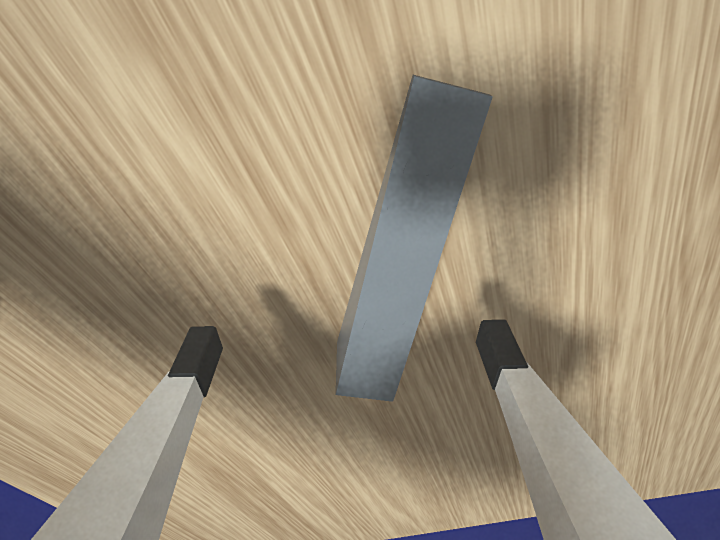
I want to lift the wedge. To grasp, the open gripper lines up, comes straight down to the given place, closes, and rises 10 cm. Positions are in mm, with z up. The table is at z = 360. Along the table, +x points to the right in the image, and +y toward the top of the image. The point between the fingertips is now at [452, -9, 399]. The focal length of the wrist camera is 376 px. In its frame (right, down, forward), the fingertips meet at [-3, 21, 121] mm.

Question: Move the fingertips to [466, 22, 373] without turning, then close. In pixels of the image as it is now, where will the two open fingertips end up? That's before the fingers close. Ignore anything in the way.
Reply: [263, 209] and [514, 205]

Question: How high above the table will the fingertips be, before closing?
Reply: 13 mm

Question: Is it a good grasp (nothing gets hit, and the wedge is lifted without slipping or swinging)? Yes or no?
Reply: No

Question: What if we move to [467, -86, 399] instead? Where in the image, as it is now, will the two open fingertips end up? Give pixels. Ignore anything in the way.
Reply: [292, 456] and [478, 451]

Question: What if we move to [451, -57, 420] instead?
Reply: [231, 475] and [466, 468]

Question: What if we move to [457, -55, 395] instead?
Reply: [259, 407] and [464, 401]
